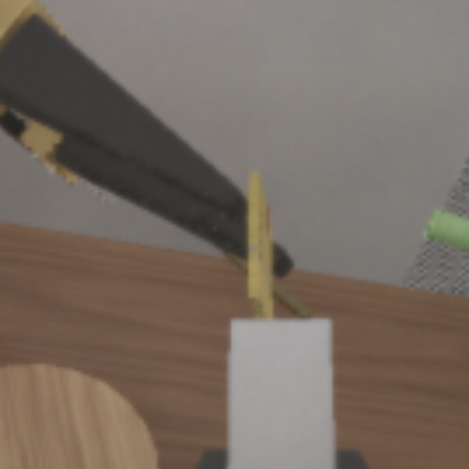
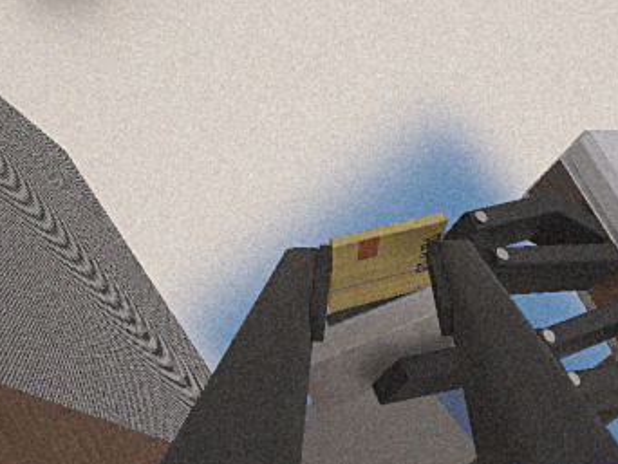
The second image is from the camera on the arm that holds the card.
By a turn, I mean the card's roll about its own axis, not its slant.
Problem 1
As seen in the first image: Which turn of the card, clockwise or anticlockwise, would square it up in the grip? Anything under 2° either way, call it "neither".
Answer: anticlockwise
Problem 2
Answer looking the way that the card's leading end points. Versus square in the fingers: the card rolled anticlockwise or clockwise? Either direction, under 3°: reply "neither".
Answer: anticlockwise
